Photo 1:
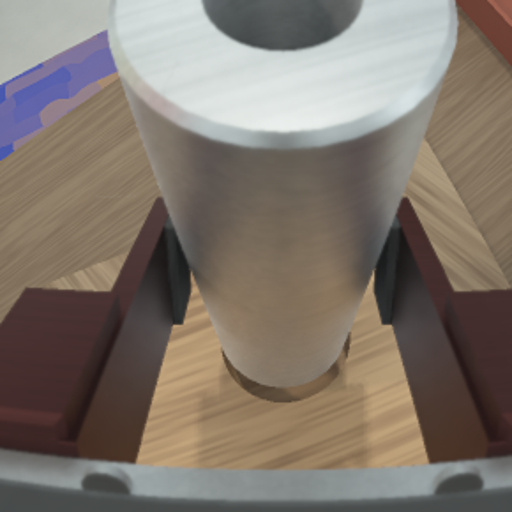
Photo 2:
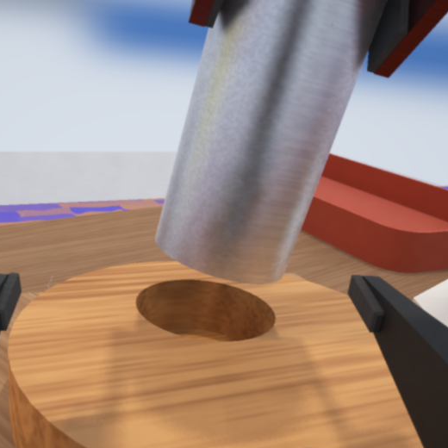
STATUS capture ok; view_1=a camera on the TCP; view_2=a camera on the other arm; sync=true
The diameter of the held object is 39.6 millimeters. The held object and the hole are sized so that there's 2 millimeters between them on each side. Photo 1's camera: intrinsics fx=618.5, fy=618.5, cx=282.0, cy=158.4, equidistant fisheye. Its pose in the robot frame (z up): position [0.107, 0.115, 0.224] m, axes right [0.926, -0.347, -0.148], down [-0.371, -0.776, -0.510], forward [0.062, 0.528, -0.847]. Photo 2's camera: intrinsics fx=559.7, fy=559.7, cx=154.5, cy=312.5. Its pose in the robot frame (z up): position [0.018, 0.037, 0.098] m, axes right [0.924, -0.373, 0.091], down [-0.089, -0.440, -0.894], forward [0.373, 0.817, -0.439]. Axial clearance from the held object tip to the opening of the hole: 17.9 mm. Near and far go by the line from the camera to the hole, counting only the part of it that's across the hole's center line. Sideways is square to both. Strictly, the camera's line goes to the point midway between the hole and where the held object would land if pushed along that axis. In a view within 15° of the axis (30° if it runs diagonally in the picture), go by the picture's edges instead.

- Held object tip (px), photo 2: [219, 253]
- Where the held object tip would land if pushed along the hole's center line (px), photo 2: [211, 307]
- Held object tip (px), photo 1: [282, 324]
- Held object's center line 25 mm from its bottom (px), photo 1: [282, 300]
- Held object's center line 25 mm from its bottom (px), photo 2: [245, 171]
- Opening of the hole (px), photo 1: [284, 338]
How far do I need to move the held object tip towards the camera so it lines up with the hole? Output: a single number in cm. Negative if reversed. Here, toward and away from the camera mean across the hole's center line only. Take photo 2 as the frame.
0.0
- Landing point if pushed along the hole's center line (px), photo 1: [290, 338]
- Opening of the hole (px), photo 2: [205, 307]
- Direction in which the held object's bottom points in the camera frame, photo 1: [0.00, 0.51, 0.86]
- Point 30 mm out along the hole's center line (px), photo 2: [218, 213]
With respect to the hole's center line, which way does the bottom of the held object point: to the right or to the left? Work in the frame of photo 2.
Left
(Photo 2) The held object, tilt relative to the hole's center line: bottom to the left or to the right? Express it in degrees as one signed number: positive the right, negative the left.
-8
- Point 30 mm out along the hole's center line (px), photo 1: [269, 313]
